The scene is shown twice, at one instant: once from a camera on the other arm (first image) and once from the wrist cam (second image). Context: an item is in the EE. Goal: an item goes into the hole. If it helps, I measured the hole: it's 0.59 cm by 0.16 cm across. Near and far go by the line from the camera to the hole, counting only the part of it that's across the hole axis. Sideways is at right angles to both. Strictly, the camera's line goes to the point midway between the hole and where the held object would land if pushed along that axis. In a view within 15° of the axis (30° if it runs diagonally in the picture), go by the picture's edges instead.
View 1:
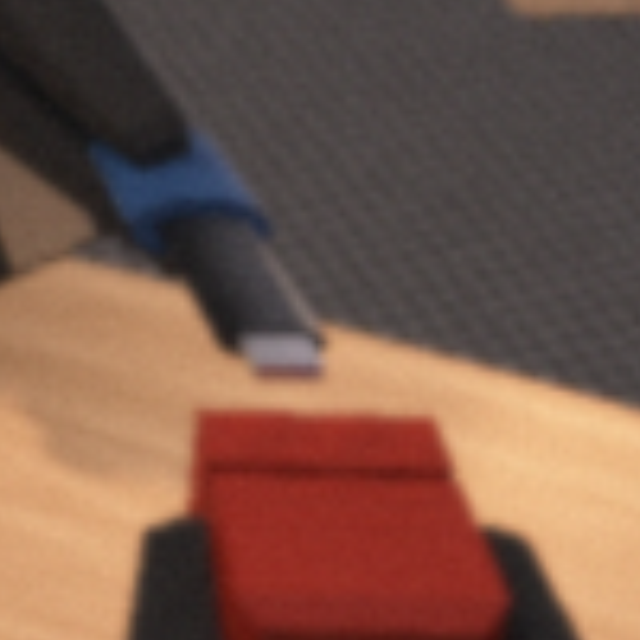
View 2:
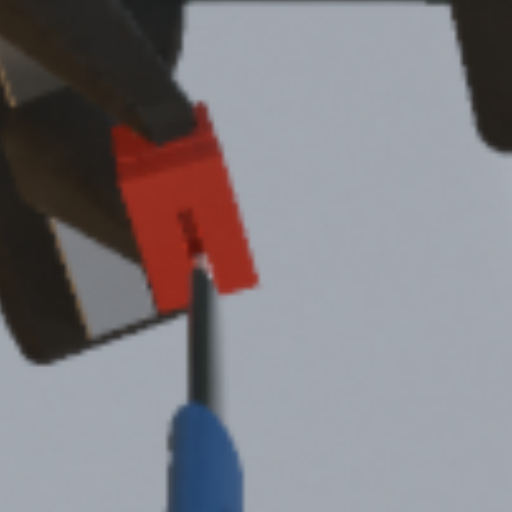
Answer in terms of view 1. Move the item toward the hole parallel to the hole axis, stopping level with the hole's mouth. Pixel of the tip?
(324, 481)
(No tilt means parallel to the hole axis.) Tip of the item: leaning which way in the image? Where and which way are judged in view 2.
Right
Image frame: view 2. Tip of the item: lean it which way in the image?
Left
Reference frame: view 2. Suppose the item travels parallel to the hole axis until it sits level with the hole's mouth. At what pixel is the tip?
(194, 224)
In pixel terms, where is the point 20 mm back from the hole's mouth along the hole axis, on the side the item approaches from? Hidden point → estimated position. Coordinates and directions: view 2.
(207, 302)
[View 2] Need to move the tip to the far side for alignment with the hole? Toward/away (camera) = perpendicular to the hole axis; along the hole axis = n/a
yes
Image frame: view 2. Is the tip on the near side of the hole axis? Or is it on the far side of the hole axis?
near side
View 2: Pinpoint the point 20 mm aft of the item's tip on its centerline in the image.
(207, 372)
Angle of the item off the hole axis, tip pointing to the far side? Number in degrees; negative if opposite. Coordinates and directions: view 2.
-4
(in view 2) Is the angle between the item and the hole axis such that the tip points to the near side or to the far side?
near side
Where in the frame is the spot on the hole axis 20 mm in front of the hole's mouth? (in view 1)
(268, 357)
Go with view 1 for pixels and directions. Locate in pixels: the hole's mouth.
(306, 489)
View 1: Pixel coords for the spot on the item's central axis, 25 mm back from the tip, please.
(225, 267)
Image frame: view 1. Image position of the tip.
(290, 372)
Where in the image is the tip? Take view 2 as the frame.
(207, 276)
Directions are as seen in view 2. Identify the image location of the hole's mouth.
(191, 235)
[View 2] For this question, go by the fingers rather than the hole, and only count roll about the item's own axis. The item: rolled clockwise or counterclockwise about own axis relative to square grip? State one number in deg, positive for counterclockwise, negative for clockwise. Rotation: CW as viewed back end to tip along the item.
+22
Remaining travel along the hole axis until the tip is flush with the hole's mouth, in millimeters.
16 mm
